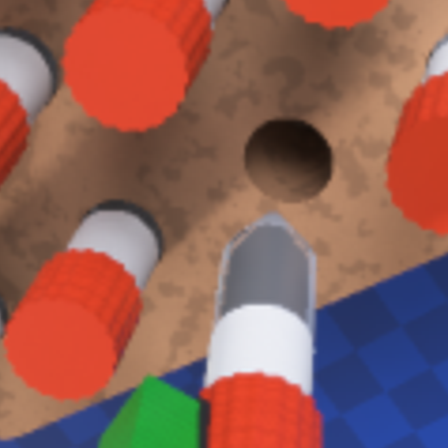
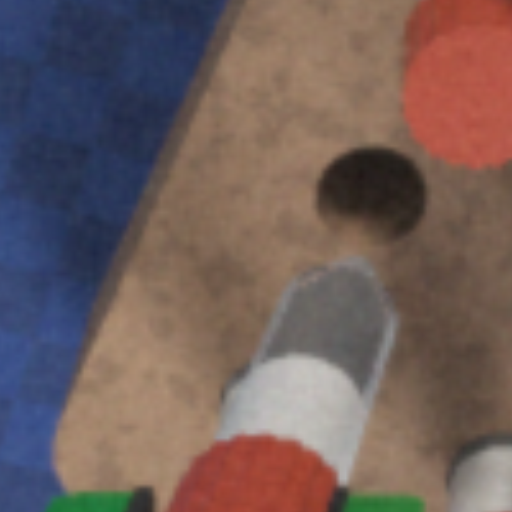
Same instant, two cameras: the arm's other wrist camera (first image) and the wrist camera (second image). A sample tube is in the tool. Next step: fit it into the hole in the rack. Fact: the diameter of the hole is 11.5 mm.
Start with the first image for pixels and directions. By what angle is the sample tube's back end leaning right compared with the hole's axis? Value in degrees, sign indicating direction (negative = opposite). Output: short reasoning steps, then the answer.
Tip at (272, 222)
30 mm back along its center line: (259, 368)
If it were straight, that would be at (223, 344)
The difference has a component of 42.7 px right
At about 9.54 px/mm, that's 42.7 / 9.54 = 4.5 mm
Its back end leans asin(4.5 / 30) = 9° that way, so its tip points left
=> +9
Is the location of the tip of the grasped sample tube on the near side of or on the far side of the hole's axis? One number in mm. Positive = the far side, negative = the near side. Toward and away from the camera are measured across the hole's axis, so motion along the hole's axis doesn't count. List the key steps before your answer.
The first image: tip at (272, 222), hole at (288, 161)
The second image: tip at (356, 268), hole at (371, 197)
Let g be the gap along the axis, d the offset away from the first image's camera, and s the offset to the right in the first image
s ≈ 1.0 mm
In the first image it looks 7.3 mm out along the axis: 0.42 g + 0.91 d = 7.3
In the second image it looks 6.8 mm out along the axis: 0.43 g - 0.85 d + 0.3 s = 6.8
Solving: g = 16.2 mm, d = 0.5 mm
=> +0.5
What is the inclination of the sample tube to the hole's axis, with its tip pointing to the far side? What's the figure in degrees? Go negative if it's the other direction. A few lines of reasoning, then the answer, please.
If it were straight, the sample tube would be seen about 27° from end-on
It's seen about 30° from end-on
Its back end leans 30 - 27 = 3° to the far side, so its tip points to the near side
=> -3
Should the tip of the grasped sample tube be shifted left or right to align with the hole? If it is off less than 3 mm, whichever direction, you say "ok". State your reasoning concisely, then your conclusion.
Tip at (272, 222), hole at (288, 161)
Gap along the axis ≈ 16.1 mm
Pushed straight in, it lands at (295, 167)
Its miss has a component of 8.4 px right
Scale that way ≈ 7.99 px/mm
Offset = 8.4 / 7.99 = 1.1 mm
=> ok
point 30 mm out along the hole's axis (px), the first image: (244, 268)
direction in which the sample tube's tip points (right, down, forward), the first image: [0.06, -0.63, 0.77]
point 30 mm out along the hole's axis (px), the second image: (365, 341)
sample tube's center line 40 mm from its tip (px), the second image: (263, 507)
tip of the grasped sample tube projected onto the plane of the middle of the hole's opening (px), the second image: (360, 195)
